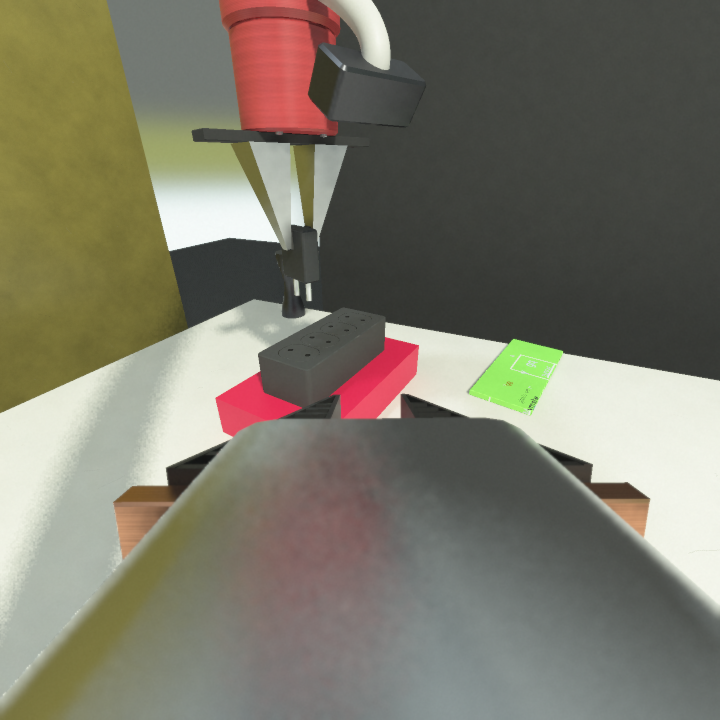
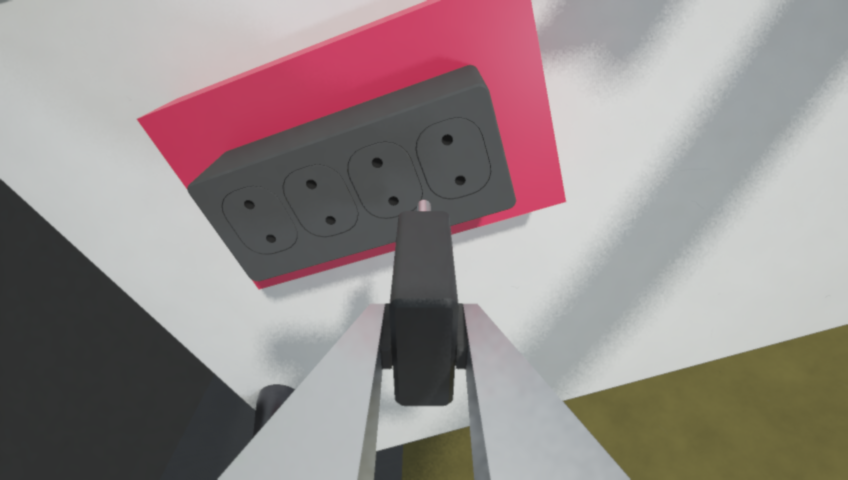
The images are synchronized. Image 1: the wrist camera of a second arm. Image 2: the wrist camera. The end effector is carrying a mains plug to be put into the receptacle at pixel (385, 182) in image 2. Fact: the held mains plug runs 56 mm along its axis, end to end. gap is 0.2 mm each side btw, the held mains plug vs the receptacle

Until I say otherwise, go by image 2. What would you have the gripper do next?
Turn the mains plug 19 deg counterclockwise, as seen from its rear end. Shift the mains plug 16.1 mm left and 5.0 mm to the far side. Then slide it straight in.
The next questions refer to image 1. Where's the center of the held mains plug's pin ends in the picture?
(303, 298)
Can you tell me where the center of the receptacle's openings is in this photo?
(320, 339)
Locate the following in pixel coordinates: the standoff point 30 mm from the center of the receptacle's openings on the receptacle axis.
(318, 309)
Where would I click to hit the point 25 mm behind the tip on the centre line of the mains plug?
(300, 268)
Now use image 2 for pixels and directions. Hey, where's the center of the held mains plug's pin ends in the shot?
(424, 230)
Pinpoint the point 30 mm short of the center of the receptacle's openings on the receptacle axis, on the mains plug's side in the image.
(379, 216)
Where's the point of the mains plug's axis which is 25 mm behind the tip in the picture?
(424, 275)
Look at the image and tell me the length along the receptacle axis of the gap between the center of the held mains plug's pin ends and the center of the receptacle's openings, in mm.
44.8 mm
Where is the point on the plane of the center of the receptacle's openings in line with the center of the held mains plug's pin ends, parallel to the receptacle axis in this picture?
(424, 175)
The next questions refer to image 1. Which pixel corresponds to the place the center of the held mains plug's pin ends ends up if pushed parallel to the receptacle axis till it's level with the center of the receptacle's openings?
(306, 345)
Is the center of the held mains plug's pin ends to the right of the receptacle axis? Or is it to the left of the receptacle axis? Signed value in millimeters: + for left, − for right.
+12.4
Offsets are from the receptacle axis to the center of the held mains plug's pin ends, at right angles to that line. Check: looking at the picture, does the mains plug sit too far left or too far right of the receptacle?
Too far left
